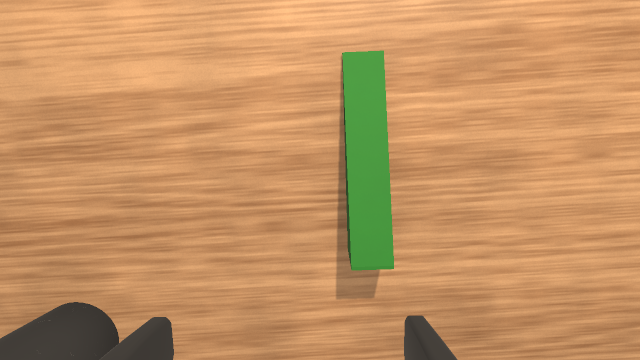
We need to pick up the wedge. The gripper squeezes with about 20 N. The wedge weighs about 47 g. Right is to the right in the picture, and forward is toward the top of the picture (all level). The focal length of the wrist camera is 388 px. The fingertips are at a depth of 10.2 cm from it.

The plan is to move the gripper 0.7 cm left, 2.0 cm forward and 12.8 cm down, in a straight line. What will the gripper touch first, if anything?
The wedge

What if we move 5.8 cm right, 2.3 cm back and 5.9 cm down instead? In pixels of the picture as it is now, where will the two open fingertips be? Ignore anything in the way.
[366, 306] and [510, 305]

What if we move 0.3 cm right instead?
[185, 338] and [416, 336]

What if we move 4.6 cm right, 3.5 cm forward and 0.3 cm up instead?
[350, 213] and [607, 210]
